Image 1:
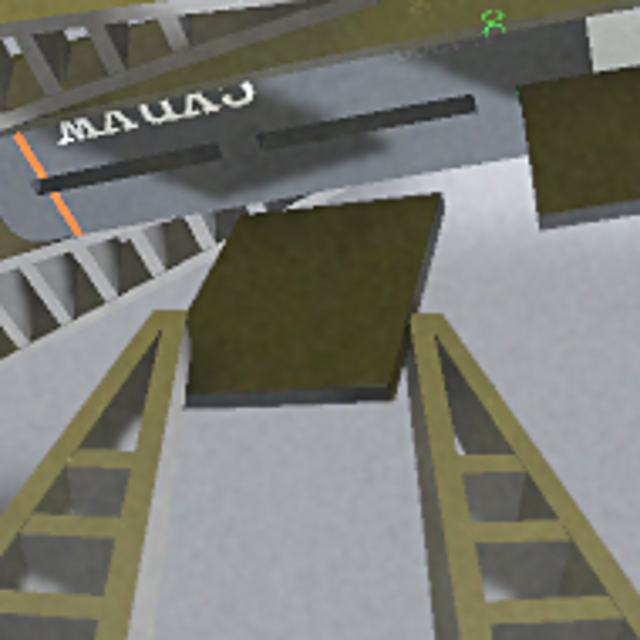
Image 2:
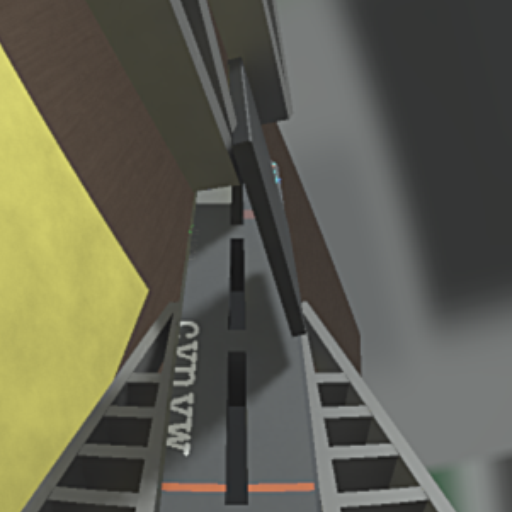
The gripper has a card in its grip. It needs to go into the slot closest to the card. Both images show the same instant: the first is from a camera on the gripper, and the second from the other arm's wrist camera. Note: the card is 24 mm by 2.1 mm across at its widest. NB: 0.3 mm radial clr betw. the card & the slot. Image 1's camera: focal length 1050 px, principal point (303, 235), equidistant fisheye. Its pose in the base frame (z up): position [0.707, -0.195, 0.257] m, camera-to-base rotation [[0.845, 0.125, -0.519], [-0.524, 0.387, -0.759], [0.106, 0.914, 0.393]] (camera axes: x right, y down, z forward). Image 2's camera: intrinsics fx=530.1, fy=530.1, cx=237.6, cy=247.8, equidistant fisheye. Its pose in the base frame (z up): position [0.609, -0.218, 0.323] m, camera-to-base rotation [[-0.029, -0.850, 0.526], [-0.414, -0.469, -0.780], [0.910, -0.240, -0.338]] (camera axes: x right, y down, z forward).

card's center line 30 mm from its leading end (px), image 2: (241, 107)
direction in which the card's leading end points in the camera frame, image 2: [0.26, 0.72, 0.65]
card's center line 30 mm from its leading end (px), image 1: (267, 385)
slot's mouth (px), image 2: (237, 279)
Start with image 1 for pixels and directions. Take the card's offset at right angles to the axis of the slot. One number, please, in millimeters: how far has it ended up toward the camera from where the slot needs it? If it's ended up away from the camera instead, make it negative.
-9.4 mm
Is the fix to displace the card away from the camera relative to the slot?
No
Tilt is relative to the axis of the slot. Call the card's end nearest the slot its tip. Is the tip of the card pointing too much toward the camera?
No
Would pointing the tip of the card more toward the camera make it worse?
No
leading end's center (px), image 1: (340, 210)
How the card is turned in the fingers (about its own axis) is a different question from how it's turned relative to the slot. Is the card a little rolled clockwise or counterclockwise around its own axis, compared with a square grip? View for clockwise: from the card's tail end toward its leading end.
counterclockwise
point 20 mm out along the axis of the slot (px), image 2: (236, 171)
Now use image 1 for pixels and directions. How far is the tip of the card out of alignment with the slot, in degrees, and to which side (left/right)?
11 degrees, right
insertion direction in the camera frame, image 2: [0.00, 0.82, 0.57]
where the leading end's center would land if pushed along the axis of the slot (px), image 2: (288, 297)
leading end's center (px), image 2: (290, 276)
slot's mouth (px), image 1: (365, 123)
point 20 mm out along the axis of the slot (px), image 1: (362, 259)
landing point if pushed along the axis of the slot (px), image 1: (341, 184)
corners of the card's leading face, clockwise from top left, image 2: (276, 229), (288, 226), (306, 335), (292, 338)
